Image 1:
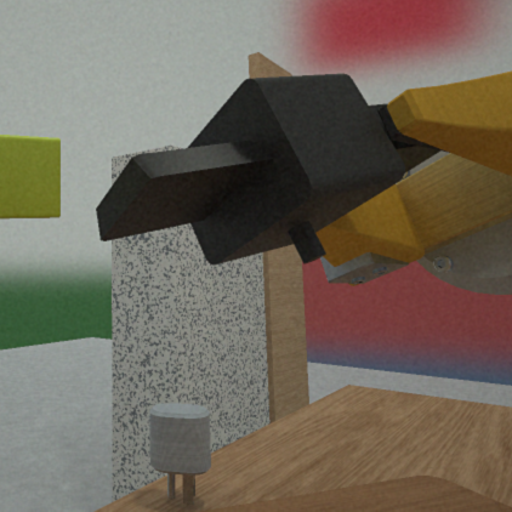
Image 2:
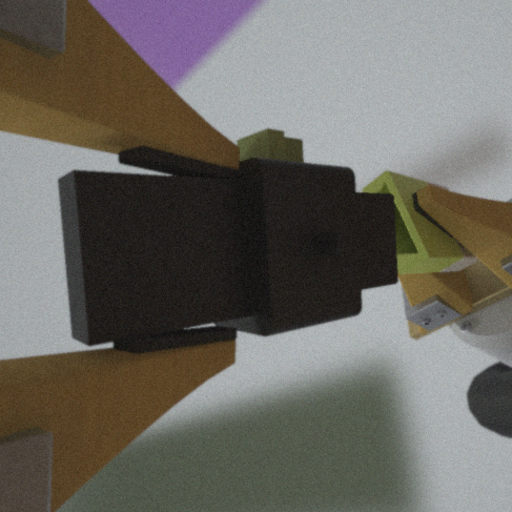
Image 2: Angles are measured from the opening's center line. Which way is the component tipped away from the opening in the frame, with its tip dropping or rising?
rising

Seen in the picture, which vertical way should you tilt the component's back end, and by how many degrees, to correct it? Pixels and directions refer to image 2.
Up, 4.9°

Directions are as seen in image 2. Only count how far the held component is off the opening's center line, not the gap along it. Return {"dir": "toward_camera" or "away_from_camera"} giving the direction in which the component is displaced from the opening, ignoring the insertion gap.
{"dir": "toward_camera"}

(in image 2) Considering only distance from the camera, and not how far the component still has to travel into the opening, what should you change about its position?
Move it farther from the camera

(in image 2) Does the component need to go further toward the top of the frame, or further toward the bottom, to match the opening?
Further toward the top

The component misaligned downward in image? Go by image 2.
Yes

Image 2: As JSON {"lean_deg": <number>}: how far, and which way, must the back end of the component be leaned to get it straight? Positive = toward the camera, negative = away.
{"lean_deg": 7.3}

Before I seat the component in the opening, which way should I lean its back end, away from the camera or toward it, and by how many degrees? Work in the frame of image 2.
Toward the camera, by 7.3 degrees.

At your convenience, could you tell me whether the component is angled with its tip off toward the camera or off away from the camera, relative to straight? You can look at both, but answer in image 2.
Toward

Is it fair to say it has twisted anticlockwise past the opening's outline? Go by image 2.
No
